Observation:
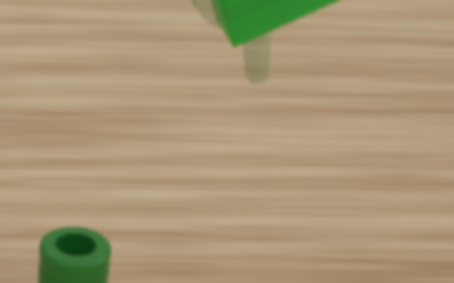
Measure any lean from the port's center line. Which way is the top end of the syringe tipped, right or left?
It's tipped left.
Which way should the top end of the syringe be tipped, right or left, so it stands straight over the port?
It should be tipped right.
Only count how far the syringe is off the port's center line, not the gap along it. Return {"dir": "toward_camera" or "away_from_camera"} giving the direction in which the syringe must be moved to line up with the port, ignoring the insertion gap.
{"dir": "toward_camera"}
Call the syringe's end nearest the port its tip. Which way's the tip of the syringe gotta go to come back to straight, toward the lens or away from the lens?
Toward
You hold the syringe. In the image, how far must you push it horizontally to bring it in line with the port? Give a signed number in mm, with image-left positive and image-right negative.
+22.9 mm
